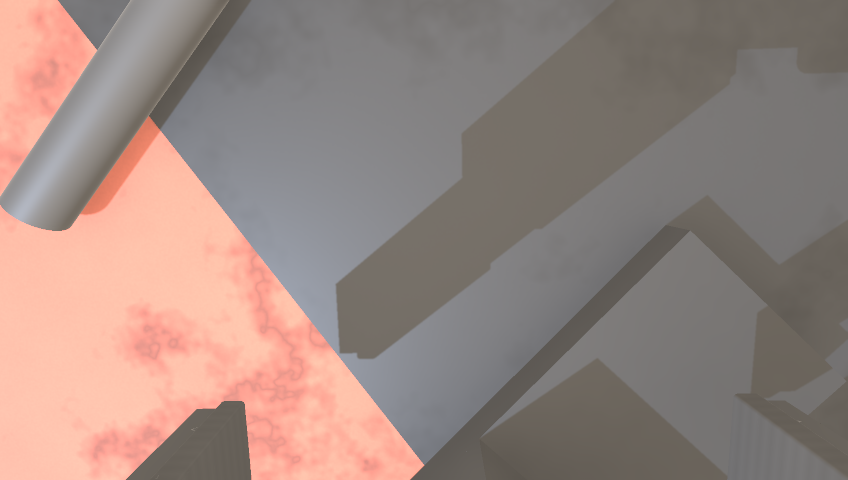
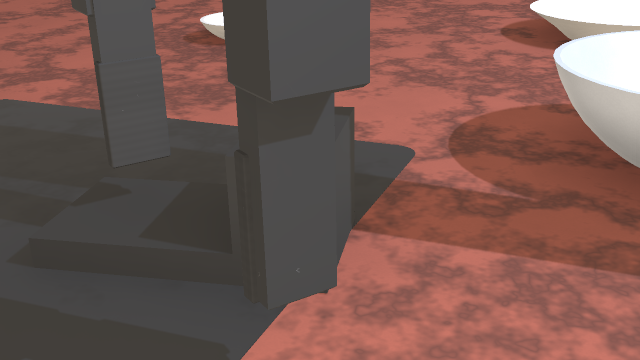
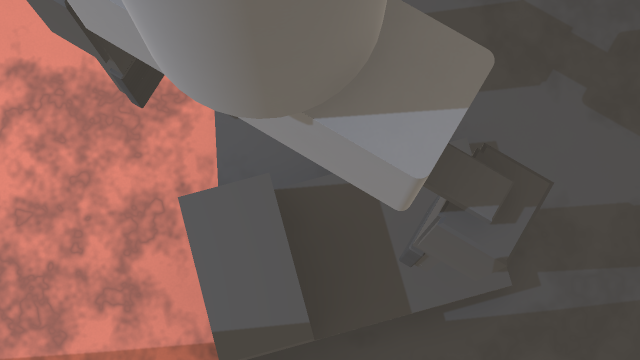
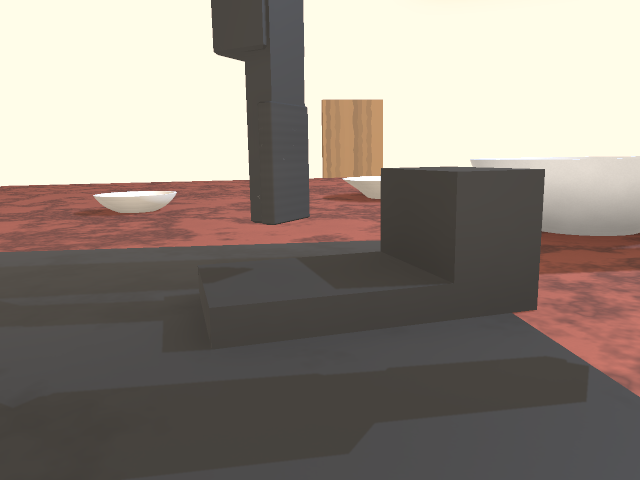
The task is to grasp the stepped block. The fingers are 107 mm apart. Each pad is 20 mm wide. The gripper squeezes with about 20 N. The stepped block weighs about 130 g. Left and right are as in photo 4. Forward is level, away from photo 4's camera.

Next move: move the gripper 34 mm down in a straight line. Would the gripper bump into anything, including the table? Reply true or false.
true
